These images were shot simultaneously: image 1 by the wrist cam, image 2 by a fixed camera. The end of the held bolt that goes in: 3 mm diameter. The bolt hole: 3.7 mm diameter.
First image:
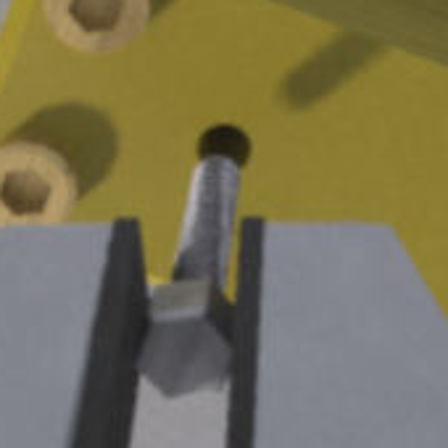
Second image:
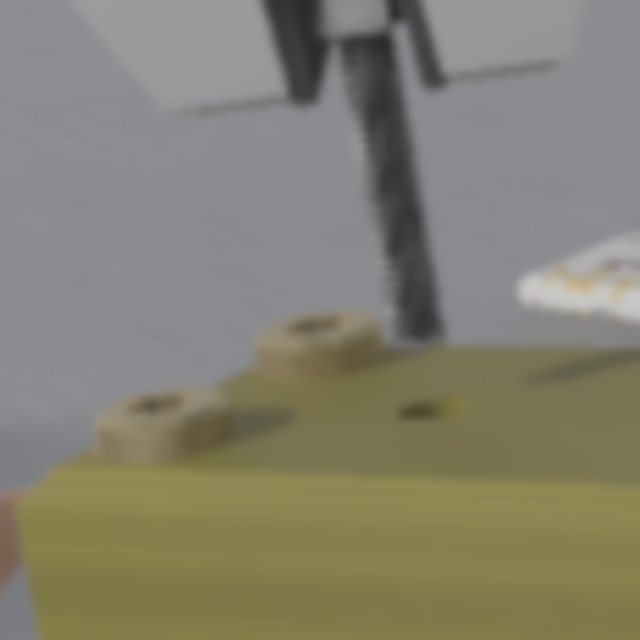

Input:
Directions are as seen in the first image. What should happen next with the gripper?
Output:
It's lined up and straight, so push it straight in.
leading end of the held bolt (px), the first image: [217, 176]
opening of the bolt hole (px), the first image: [224, 149]
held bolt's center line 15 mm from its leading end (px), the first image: [192, 316]
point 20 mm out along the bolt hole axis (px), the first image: [202, 339]
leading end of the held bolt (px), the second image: [418, 342]
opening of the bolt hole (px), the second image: [435, 409]
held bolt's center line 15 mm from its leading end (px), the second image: [365, 35]
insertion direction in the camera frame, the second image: [0.14, 0.94, 0.31]
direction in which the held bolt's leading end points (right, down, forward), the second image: [0.16, 0.95, 0.28]
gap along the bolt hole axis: 3.4 mm
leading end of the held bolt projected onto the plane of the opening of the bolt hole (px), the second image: [428, 410]
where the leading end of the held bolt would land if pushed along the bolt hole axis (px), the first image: [220, 151]
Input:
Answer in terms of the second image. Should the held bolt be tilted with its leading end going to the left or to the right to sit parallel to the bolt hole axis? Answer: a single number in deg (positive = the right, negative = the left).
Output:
-1
